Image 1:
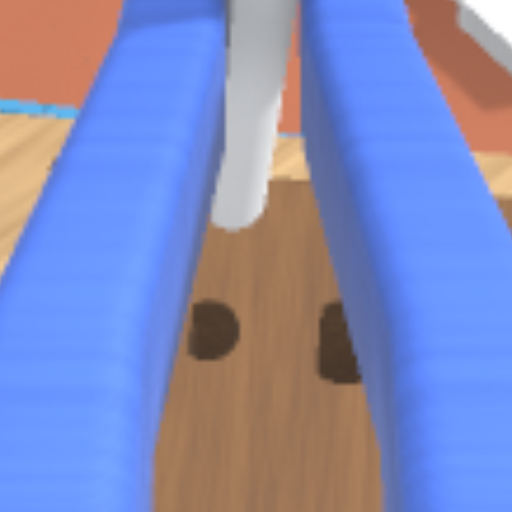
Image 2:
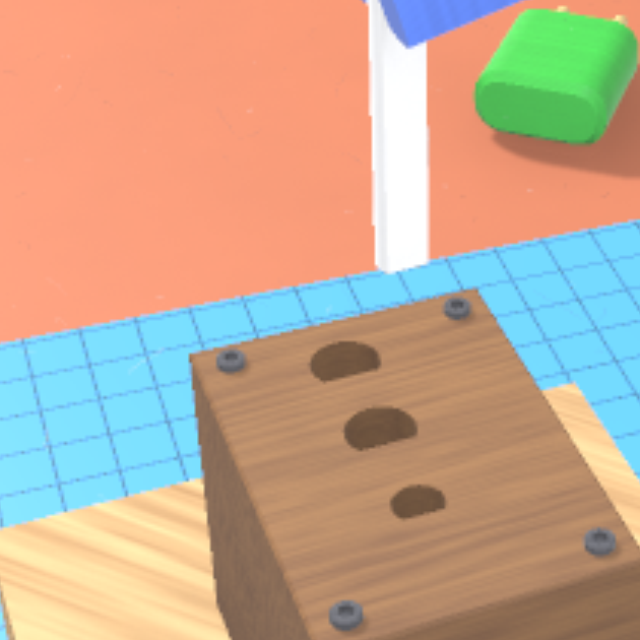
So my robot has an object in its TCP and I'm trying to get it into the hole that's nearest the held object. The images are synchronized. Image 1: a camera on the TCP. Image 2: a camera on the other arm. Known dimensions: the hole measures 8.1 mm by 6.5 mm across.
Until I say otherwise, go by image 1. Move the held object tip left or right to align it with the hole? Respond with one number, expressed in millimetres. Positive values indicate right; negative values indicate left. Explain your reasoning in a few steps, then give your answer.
Lower end at (231, 198), hole at (208, 330)
Gap along the axis ≈ 41.7 mm
Pushed straight in, it lands at (236, 331)
Its miss has a component of 28.2 px right
Scale that way ≈ 7.74 px/mm
Offset = 28.2 / 7.74 = 3.6 mm
So: -3.6

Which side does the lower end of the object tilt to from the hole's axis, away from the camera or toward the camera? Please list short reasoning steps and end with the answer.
Lower end at (231, 198)
30 mm back along its center line: (245, 80)
If it were straight, that would be at (227, 69)
The difference has a component of 11.7 px toward the camera
At about 9.41 px/mm, that's 11.7 / 9.41 = 1.2 mm
Its tail end leans asin(1.2 / 30) = 2° that way, so its lower end points away from the camera
So: away

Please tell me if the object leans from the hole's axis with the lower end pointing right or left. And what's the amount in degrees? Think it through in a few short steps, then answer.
Lower end at (231, 198)
30 mm back along its center line: (245, 80)
If it were straight, that would be at (227, 69)
The difference has a component of 17.7 px right
At about 10.53 px/mm, that's 17.7 / 10.53 = 1.7 mm
Its tail end leans asin(1.7 / 30) = 3° that way, so its lower end points left
So: left, 3°
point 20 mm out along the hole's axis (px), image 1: (203, 271)
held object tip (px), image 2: (402, 263)
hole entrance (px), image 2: (418, 503)
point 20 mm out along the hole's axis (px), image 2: (415, 399)
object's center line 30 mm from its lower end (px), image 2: (398, 68)
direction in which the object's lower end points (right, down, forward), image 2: [-0.07, 0.85, 0.52]
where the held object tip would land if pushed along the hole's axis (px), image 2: (409, 487)
